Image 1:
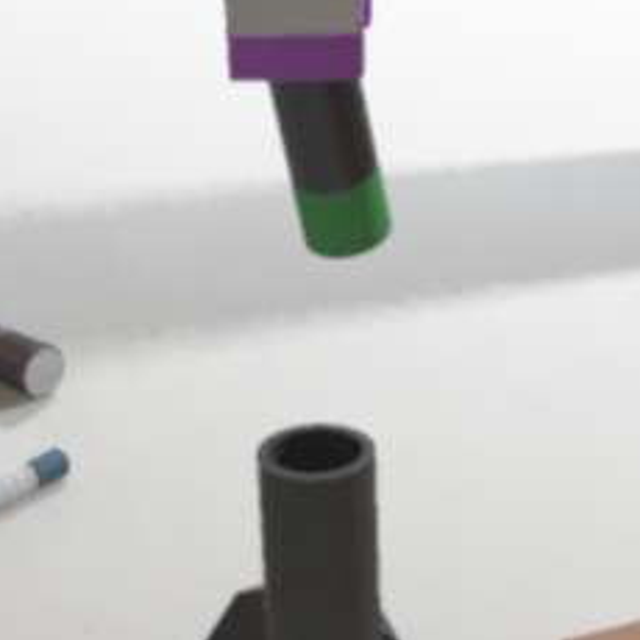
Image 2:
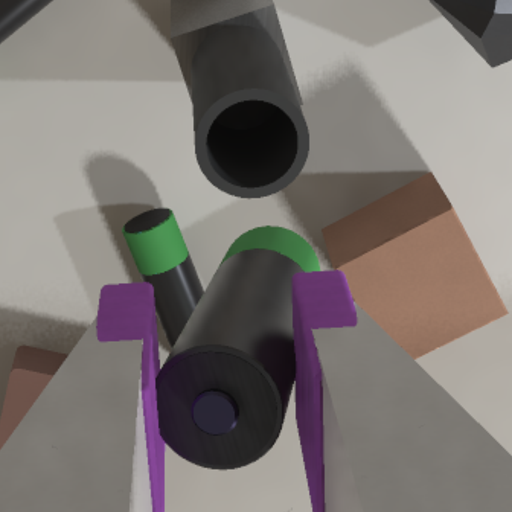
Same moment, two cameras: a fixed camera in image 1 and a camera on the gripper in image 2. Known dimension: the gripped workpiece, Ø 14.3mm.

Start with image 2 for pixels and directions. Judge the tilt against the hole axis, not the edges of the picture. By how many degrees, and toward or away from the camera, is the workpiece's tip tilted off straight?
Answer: 10 degrees, away from the camera.
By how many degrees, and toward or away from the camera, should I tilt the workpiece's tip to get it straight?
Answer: 10 degrees, toward the camera.
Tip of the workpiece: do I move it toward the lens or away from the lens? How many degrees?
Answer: Toward the lens, 10°
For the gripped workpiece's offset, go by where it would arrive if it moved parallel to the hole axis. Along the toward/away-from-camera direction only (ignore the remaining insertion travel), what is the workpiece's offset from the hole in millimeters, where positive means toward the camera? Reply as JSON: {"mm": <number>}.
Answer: {"mm": -6.7}
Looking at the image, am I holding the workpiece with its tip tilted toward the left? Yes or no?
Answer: No
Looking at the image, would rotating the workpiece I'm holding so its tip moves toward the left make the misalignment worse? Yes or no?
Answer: No
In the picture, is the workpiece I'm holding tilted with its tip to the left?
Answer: No
